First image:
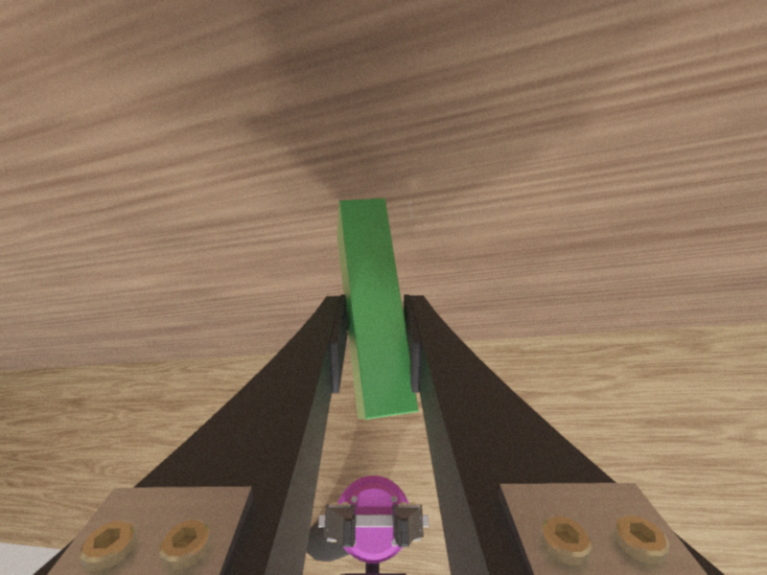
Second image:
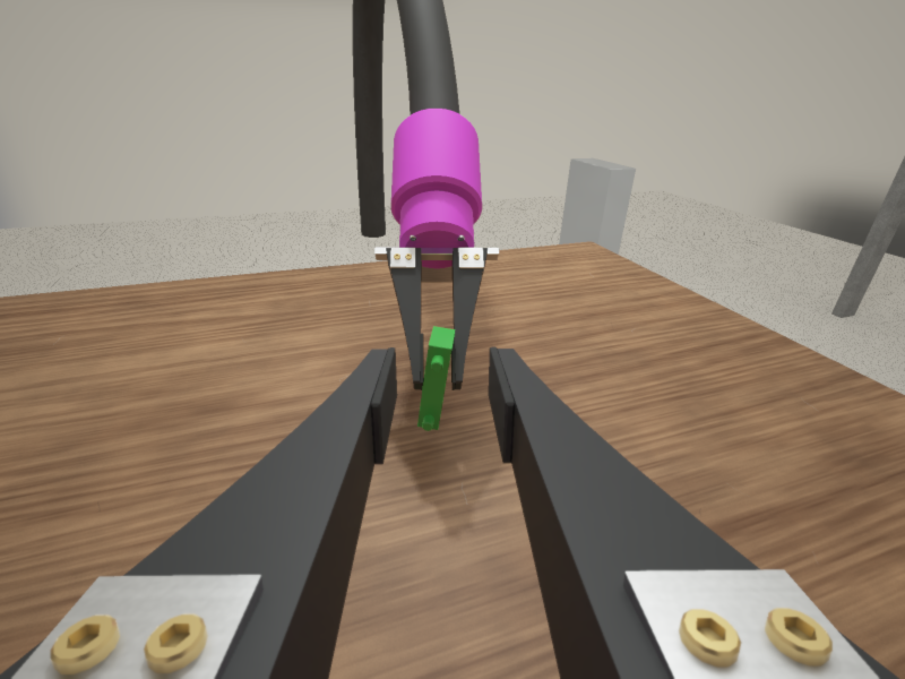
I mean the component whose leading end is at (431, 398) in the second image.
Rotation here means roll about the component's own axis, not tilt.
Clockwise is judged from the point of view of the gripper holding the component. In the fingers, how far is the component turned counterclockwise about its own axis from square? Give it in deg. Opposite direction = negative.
+7

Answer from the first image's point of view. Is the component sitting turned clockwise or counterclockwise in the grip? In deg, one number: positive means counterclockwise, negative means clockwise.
+7

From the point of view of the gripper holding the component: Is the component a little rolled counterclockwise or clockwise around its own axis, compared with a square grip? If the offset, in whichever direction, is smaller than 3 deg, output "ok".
Counterclockwise
